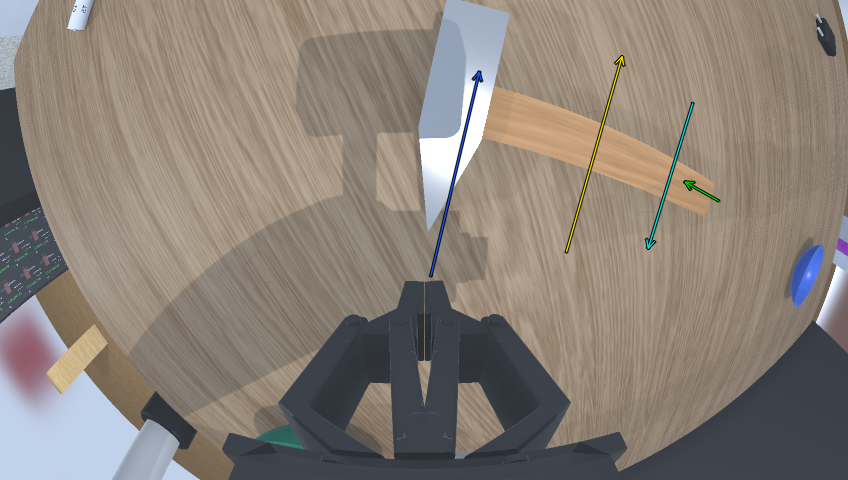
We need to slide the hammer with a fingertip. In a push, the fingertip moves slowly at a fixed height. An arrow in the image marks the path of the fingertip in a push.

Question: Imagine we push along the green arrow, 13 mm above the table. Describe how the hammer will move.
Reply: It slides along with almost no turn.

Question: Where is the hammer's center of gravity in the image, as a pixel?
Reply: [474, 102]
